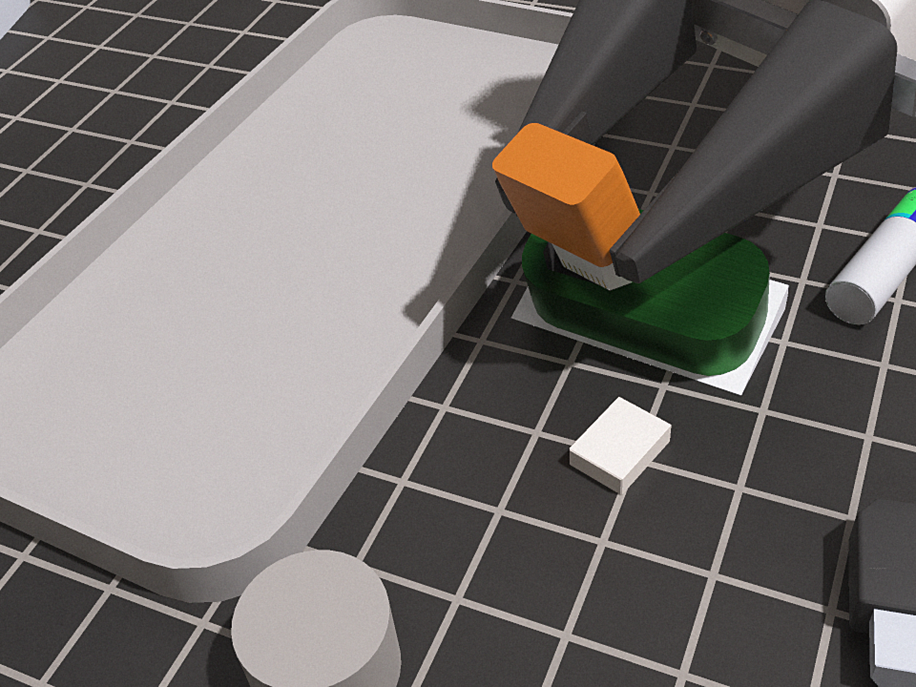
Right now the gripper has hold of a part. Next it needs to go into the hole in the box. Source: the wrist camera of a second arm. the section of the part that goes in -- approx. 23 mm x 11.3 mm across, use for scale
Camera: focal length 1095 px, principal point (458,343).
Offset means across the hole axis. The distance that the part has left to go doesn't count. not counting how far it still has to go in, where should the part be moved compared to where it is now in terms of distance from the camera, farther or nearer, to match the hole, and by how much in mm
farther, 5.0 mm
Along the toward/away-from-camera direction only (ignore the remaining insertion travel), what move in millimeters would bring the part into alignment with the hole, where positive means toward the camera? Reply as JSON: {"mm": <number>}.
{"mm": -5.0}
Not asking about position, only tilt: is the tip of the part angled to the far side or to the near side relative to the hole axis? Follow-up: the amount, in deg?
6° to the near side
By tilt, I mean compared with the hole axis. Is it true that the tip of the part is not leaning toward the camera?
No
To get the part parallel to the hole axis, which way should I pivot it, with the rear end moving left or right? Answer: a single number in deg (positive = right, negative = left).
+9
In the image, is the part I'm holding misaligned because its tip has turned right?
Yes
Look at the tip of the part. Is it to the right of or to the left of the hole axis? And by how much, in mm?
3.9 mm right
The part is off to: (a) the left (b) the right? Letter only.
b
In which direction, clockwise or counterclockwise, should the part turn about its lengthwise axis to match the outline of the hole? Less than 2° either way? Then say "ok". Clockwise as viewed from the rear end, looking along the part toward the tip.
Counterclockwise
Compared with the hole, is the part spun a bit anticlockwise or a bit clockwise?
clockwise
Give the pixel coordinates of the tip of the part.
(600,263)
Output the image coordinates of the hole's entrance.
(584,260)
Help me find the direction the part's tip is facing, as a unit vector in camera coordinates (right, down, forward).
[0.38, 0.53, 0.76]
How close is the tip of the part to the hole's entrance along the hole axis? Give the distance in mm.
4.5 mm
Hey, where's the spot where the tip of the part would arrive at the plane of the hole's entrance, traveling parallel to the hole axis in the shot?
(602,272)
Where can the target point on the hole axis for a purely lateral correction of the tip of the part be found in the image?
(582,250)
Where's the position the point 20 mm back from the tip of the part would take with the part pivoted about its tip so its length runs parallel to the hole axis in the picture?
(591,217)
